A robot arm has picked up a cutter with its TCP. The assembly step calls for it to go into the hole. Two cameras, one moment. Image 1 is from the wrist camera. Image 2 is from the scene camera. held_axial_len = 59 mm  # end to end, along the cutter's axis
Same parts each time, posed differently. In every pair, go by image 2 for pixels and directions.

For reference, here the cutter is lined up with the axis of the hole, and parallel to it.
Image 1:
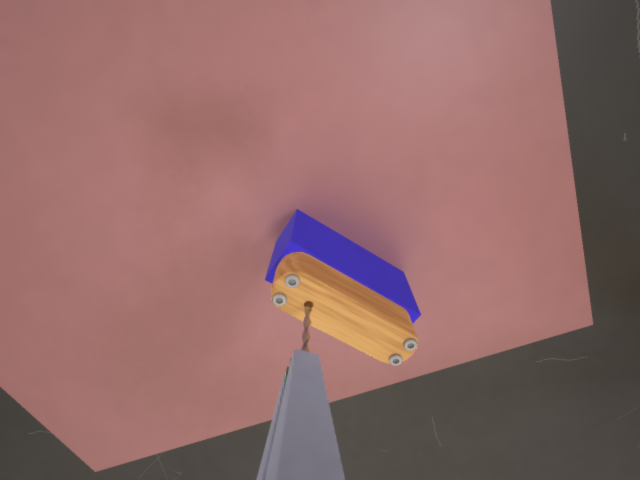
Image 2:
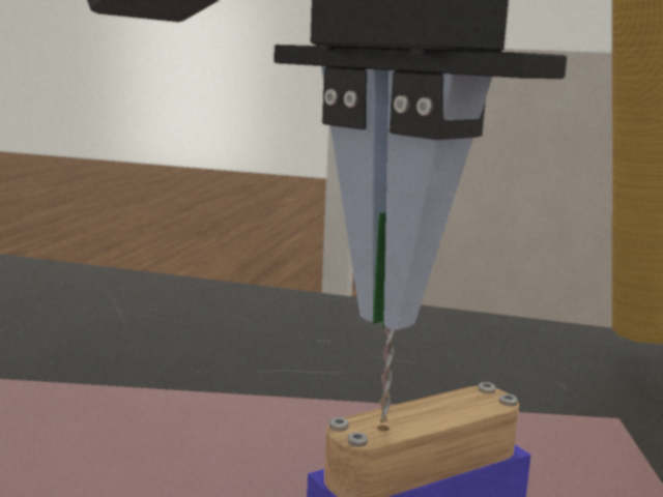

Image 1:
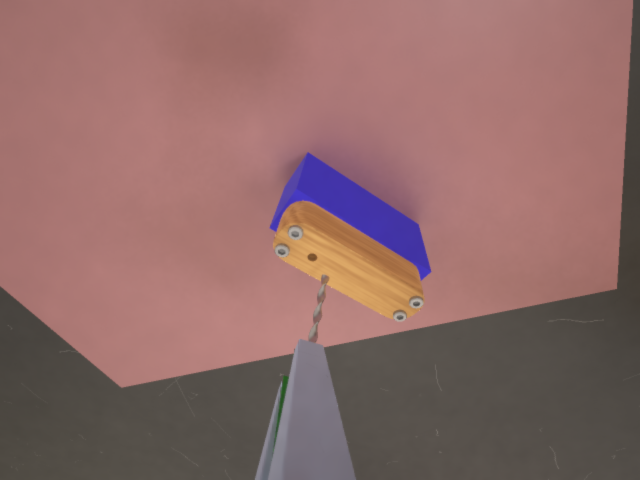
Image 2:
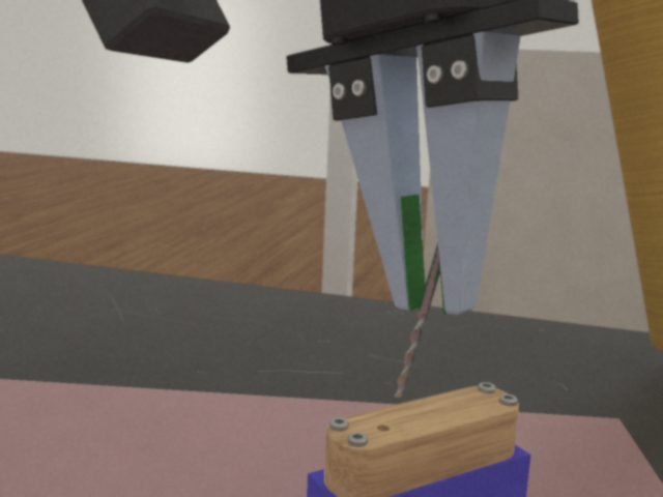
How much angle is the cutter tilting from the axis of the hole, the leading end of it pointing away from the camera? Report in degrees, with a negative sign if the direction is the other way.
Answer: 10

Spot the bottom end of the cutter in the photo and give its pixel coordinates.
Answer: (397, 395)
